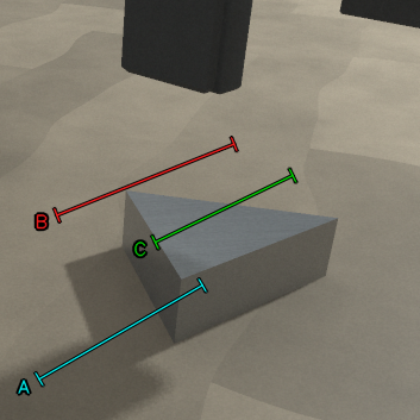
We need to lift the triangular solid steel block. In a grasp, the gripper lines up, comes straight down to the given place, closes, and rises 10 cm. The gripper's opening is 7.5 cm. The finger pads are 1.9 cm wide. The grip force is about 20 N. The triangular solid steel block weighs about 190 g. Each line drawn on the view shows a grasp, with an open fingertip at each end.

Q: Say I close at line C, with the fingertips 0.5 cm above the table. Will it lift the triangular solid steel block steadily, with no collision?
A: No.
